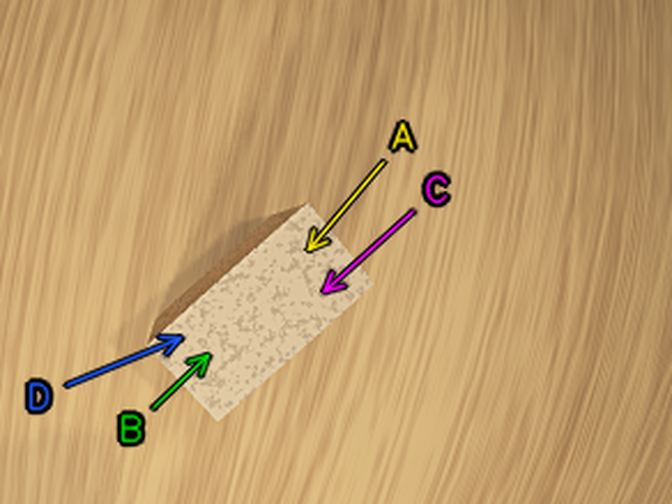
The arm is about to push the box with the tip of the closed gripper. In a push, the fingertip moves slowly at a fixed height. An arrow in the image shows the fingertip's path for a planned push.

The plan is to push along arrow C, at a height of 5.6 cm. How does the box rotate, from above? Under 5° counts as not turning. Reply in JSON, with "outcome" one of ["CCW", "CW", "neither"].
{"outcome": "CW"}
